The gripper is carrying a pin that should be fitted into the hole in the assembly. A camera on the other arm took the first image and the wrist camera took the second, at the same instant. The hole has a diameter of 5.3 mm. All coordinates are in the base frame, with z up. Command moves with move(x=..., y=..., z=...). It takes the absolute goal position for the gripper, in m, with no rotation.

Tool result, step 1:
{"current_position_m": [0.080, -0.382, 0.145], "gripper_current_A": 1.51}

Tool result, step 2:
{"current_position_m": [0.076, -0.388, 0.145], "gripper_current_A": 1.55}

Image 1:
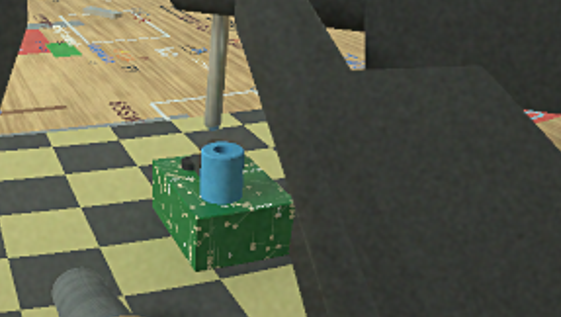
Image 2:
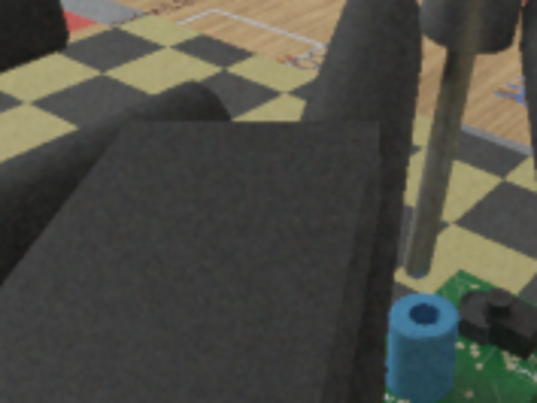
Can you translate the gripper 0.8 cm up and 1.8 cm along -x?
move(x=0.058, y=-0.388, z=0.153)
